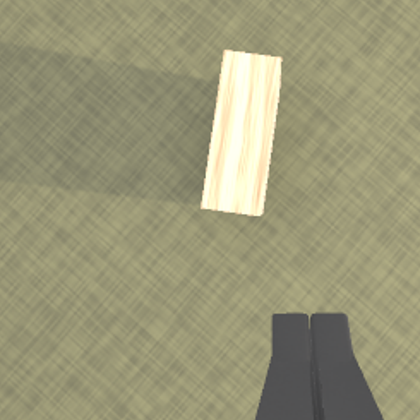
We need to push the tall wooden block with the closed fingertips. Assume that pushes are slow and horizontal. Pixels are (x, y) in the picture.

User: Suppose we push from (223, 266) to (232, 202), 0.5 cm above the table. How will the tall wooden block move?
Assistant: It slides along with almost no turn.
